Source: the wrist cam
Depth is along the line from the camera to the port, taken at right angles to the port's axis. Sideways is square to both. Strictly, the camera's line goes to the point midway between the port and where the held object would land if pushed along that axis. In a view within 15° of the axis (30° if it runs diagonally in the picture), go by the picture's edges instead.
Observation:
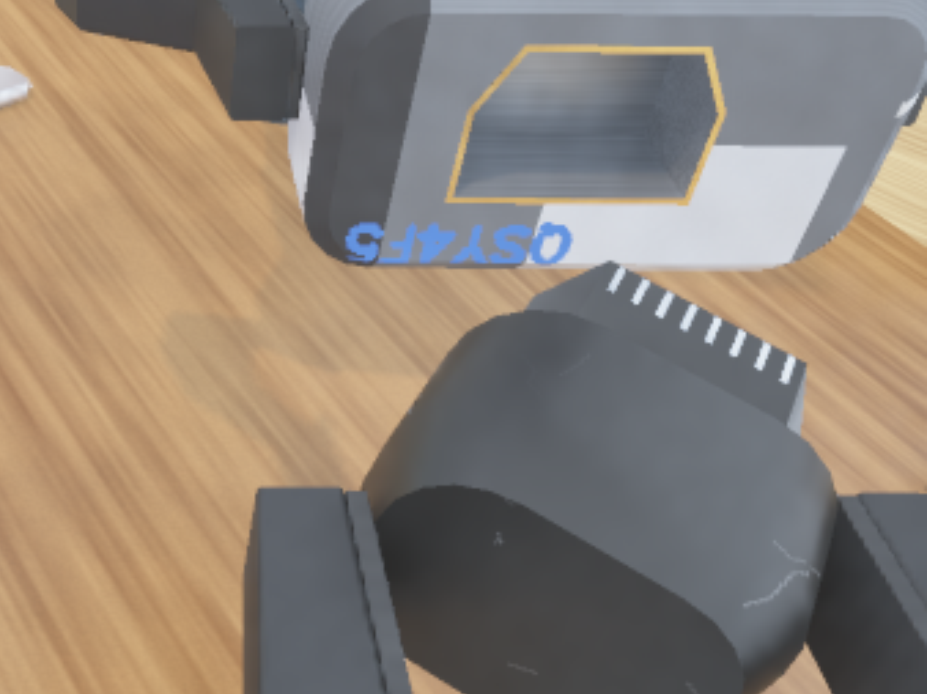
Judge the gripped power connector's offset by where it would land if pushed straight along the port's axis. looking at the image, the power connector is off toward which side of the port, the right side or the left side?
the left side
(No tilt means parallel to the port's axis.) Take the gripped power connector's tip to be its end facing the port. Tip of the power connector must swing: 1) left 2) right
1
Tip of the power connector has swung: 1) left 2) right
2
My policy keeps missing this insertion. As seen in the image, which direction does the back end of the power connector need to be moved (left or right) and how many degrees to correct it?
Right, 23.1 degrees
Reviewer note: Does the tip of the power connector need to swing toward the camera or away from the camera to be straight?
The tip needs to swing 22.6° toward the camera.
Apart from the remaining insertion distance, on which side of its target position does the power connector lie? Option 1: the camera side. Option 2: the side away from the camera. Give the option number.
2
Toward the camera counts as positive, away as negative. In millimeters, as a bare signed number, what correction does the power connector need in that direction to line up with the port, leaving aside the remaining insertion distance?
1.4
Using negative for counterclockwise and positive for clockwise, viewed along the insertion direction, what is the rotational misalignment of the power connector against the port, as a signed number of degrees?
+12.7°
